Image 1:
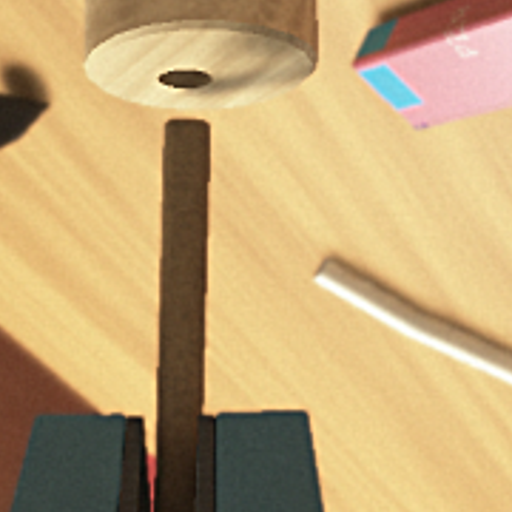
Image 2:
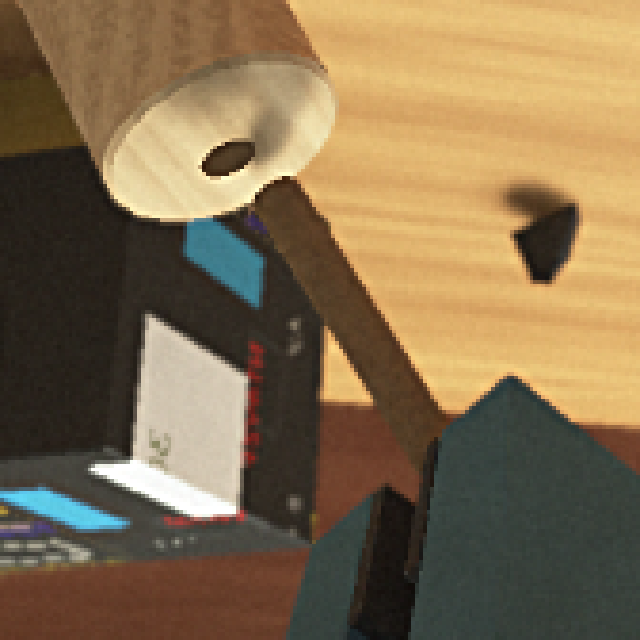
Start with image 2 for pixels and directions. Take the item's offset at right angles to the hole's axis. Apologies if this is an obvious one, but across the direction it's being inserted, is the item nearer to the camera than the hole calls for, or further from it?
further
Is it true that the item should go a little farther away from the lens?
No
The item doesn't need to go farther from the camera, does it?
No, it doesn't.
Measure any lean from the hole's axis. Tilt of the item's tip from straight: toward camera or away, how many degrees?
Toward, 10°
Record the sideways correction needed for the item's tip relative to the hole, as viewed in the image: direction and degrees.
Right, 4°
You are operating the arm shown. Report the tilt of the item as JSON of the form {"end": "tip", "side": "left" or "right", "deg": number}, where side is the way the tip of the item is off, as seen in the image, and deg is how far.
{"end": "tip", "side": "left", "deg": 4}
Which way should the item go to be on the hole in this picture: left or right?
left
